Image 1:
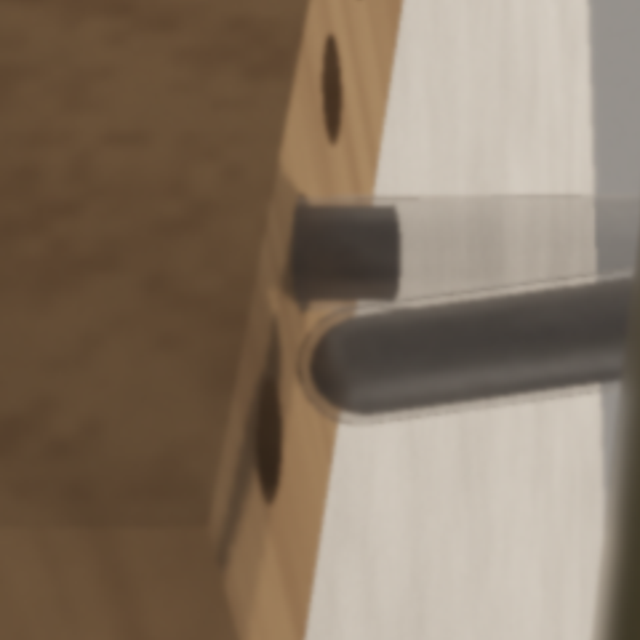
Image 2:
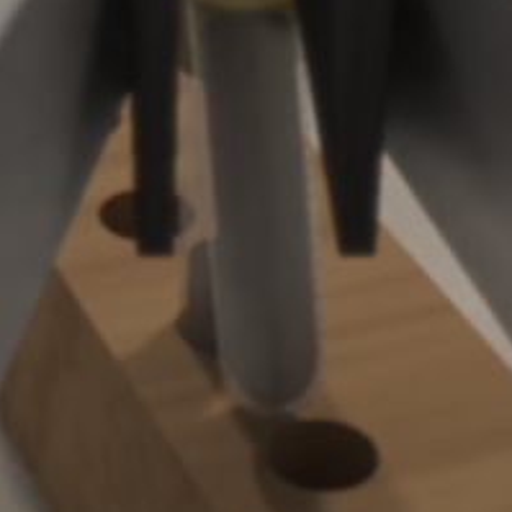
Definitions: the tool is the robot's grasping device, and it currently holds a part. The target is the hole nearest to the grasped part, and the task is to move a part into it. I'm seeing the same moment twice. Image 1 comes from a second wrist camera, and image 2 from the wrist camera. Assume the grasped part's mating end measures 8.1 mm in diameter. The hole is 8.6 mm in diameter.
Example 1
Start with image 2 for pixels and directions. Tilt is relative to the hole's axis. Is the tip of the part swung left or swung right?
It's swung right.
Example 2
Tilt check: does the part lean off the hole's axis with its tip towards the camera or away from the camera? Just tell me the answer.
Towards
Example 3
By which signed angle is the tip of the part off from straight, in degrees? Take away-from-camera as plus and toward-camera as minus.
-4.5°
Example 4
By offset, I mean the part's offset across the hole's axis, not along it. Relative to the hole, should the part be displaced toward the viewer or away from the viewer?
Toward the viewer
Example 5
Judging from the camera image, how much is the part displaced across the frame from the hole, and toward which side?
3.5 mm toward the left
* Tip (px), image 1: (299, 374)
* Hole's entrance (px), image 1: (269, 440)
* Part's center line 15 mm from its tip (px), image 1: (522, 343)
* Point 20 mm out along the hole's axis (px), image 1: (571, 438)
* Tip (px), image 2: (277, 408)
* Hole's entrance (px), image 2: (322, 454)
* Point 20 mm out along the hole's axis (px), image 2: (334, 231)
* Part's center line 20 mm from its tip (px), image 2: (258, 174)
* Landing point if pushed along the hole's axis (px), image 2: (276, 425)
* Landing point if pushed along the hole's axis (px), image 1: (274, 374)
